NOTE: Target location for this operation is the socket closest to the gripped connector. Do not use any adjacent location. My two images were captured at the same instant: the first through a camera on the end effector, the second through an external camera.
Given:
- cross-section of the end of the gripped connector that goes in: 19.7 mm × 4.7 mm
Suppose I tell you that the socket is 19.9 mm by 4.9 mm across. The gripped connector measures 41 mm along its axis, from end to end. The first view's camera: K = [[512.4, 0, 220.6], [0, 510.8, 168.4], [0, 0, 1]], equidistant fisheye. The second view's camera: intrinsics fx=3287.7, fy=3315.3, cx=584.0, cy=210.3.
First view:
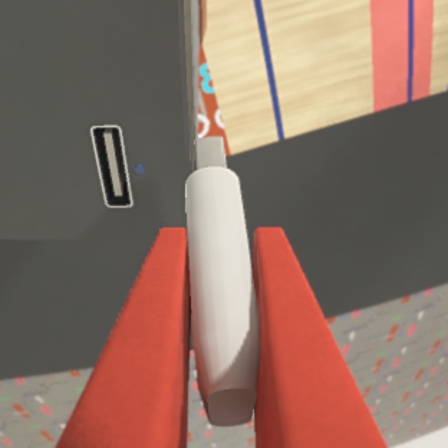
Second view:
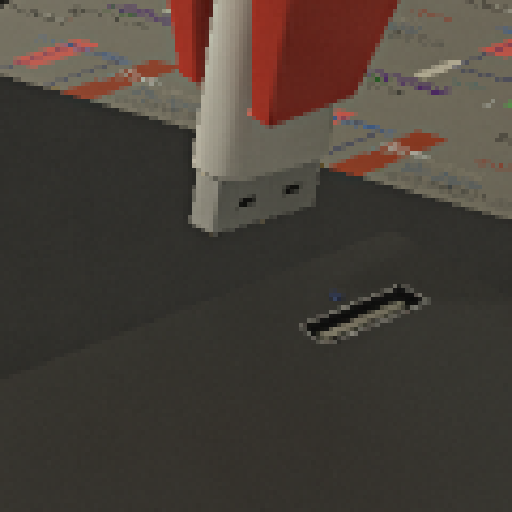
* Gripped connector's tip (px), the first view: (209, 178)
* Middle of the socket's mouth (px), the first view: (112, 169)
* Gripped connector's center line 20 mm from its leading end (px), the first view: (218, 274)
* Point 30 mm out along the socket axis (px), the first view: (89, 299)
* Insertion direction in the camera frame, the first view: [-0.03, -0.66, 0.75]
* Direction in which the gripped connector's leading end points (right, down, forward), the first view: [-0.08, -0.70, 0.71]
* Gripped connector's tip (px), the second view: (252, 214)
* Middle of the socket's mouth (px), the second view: (364, 314)
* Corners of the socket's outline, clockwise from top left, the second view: (299, 327), (400, 286), (427, 301), (326, 343)
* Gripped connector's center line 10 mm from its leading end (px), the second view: (262, 145)
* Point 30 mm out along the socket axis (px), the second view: (398, 110)
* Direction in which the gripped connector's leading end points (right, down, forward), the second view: [-0.17, 0.91, 0.37]
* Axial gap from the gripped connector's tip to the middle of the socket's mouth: 7 mm
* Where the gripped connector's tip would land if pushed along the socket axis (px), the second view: (245, 263)
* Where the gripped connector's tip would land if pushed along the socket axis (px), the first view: (208, 151)
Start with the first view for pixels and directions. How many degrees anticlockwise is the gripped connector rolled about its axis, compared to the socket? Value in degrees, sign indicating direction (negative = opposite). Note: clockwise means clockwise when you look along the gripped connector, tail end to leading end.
0.0
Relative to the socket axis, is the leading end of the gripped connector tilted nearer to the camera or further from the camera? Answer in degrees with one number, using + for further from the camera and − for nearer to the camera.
-3.0
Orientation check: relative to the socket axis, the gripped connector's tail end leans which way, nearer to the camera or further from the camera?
Further
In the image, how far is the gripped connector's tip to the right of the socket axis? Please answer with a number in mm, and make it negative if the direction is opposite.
18
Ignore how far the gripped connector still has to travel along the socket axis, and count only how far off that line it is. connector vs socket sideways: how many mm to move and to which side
18 mm, left
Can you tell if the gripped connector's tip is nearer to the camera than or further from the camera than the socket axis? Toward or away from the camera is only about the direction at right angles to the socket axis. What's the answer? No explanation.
Nearer
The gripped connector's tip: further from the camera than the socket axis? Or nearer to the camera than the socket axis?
Nearer
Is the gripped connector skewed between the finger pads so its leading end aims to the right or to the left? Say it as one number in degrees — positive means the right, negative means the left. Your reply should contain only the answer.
-4.7
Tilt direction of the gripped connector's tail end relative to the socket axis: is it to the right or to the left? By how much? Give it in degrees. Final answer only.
3.6° right
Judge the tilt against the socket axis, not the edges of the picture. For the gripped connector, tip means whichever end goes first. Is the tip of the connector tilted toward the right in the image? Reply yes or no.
no
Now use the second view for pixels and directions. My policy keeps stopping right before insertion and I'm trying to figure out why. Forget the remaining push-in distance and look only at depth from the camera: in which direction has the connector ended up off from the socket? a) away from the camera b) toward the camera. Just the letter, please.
a
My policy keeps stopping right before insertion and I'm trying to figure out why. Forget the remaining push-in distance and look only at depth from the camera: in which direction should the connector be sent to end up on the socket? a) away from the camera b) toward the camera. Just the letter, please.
b
